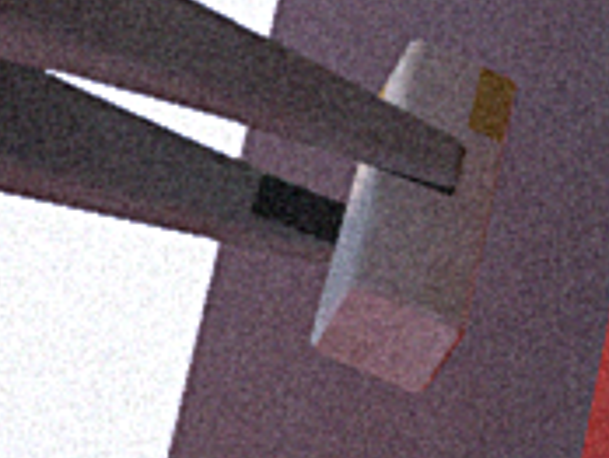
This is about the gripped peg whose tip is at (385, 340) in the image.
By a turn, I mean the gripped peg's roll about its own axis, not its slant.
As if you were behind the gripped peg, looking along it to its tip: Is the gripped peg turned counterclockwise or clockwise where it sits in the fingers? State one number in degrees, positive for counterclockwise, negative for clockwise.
5

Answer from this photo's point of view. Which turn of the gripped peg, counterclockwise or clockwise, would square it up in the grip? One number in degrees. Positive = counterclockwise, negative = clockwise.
5
